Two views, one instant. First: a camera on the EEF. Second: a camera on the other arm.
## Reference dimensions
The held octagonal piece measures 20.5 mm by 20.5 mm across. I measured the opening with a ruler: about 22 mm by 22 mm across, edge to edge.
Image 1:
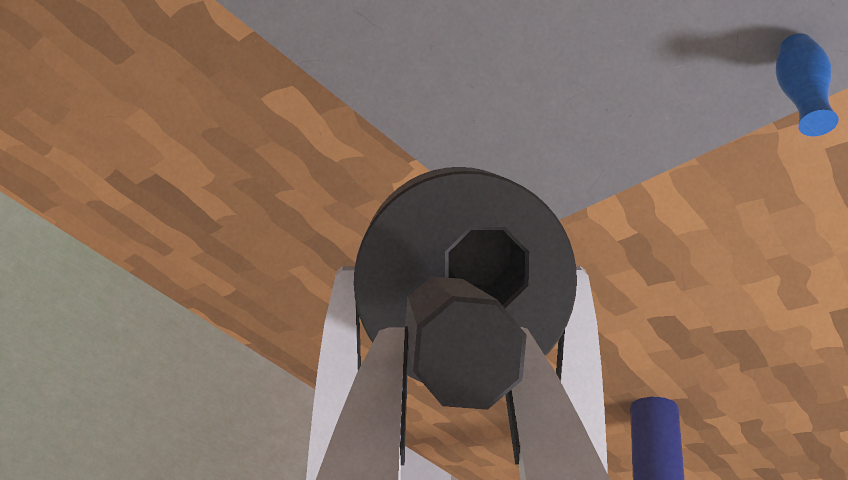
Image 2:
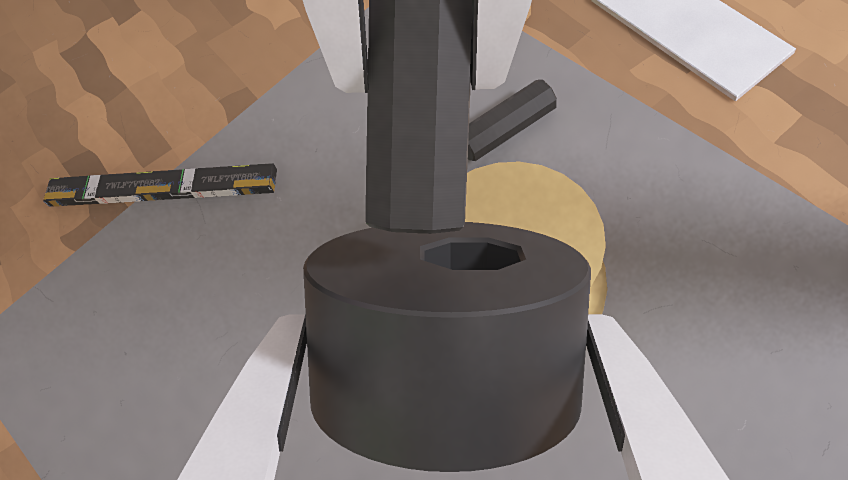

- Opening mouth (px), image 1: [487, 268]
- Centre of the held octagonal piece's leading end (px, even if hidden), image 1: [443, 314]
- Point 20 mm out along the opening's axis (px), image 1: [495, 282]
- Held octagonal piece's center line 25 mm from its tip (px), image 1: [451, 326]
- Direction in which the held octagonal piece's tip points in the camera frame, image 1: [-0.05, -0.01, 1.00]
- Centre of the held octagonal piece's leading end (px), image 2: [416, 226]
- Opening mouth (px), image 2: [471, 252]
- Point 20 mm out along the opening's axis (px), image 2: [473, 167]
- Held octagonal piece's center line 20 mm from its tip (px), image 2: [418, 131]
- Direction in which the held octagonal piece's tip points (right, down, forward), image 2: [-0.03, 0.98, 0.17]
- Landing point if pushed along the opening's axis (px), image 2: [416, 268]
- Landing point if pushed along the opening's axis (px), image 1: [442, 306]

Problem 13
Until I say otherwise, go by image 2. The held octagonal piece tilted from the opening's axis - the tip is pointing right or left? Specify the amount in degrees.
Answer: 2° left

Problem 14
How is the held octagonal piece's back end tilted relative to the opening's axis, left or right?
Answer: Right

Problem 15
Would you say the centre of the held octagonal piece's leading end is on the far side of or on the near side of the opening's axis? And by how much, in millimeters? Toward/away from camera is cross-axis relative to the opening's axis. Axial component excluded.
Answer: 11.4 mm to the near side

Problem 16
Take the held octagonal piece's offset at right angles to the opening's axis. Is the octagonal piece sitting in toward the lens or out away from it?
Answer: in

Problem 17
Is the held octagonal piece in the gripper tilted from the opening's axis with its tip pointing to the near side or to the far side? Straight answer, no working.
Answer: Near side
